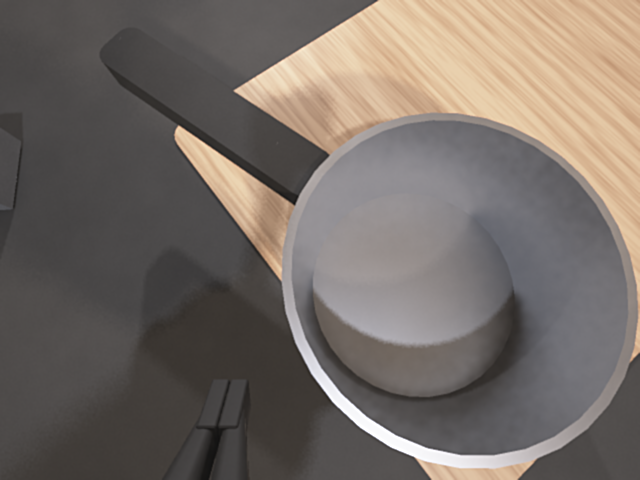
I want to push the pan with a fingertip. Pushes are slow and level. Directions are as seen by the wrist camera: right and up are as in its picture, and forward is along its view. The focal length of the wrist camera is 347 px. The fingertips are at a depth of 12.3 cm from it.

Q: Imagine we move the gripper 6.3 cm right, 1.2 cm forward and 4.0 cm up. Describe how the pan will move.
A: It slides along with almost no turn.
